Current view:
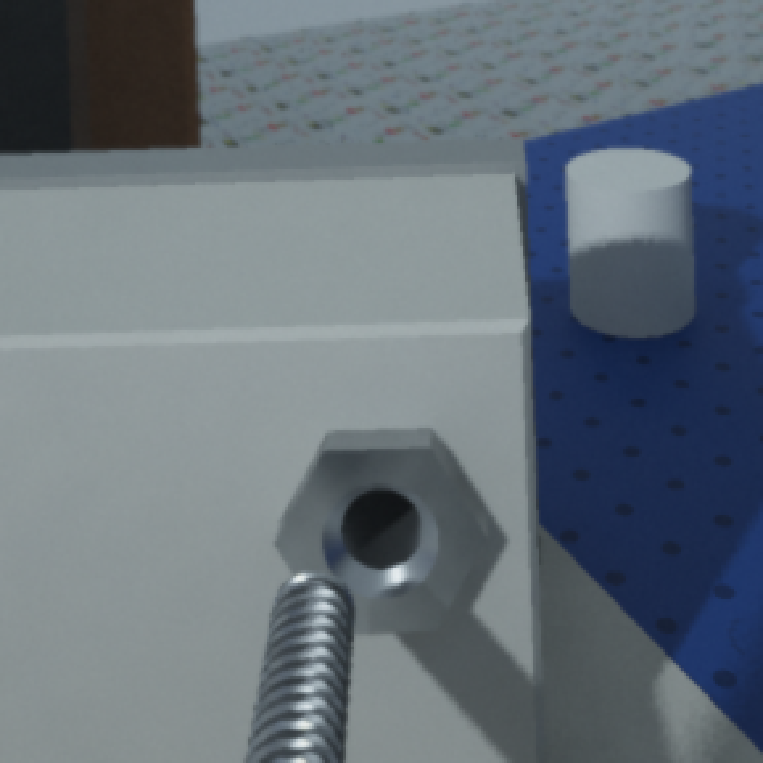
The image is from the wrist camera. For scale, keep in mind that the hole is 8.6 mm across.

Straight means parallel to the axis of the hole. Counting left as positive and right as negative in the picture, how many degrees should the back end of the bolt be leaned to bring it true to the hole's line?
3°
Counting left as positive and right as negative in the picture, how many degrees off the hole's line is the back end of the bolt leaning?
-3°
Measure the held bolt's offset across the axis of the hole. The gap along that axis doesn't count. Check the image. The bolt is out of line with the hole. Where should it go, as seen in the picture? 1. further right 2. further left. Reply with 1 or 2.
1
